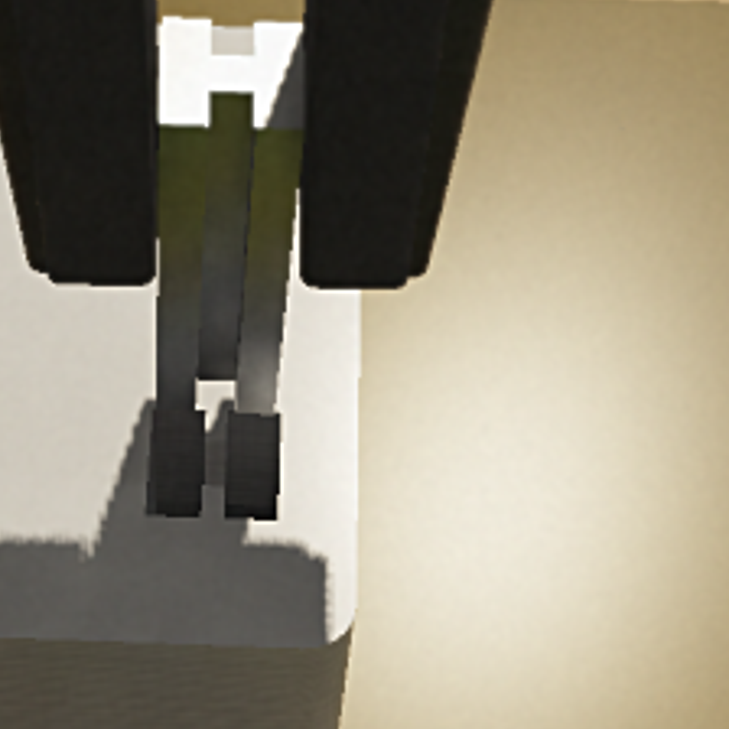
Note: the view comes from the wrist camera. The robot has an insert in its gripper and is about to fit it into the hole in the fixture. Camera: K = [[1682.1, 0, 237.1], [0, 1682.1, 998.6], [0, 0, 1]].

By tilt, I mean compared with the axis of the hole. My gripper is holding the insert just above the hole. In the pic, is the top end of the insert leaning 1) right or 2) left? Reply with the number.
1
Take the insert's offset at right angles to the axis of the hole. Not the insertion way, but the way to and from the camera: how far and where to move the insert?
6 mm closer to the camera
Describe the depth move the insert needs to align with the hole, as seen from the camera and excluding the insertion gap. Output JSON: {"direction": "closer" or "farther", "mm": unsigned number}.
{"direction": "closer", "mm": 6}
